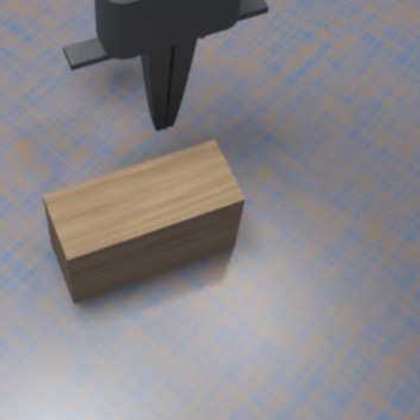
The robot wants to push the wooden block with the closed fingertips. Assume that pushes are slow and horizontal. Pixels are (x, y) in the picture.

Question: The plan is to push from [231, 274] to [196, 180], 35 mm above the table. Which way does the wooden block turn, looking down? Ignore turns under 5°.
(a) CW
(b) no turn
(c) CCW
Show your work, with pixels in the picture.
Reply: In the picture, it goes mostly up.
The center of mass is at [143, 222].
The push's line passes right of the center of mass.
Pushing up, right of the center of mass, turns it counterclockwise.
Answer: c
